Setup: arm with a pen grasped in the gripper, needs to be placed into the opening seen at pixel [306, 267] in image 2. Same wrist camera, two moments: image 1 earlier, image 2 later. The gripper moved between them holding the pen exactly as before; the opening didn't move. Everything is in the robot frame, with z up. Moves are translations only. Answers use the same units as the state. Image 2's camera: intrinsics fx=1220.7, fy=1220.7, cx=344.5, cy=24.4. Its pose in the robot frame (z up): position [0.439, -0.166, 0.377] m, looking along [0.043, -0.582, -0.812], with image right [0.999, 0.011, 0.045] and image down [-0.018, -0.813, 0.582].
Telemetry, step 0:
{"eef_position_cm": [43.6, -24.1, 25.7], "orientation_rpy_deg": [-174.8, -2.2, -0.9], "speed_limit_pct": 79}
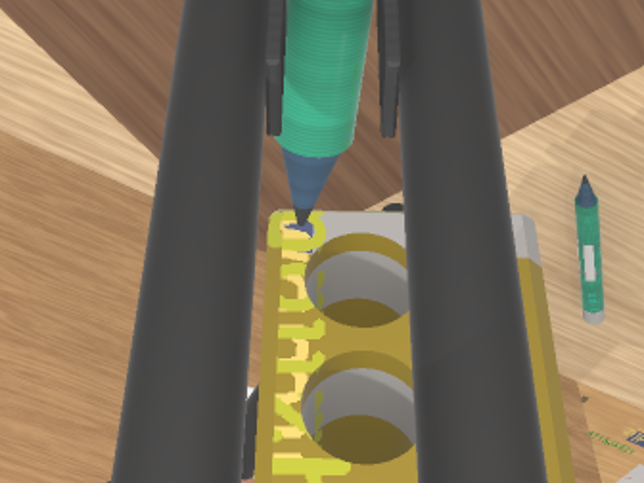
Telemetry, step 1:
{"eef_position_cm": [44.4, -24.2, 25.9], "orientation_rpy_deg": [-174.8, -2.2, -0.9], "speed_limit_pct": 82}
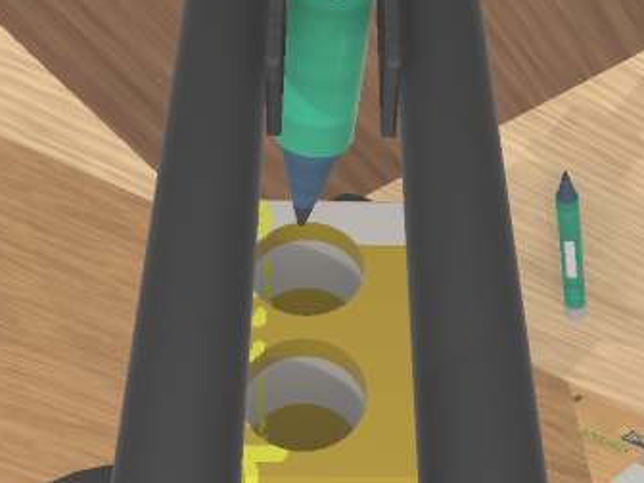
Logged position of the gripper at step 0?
[43.6, -24.1, 25.7]
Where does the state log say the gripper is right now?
[44.4, -24.2, 25.9]
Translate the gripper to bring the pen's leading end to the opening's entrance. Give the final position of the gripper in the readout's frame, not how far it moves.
[44.5, -26.3, 24.7]
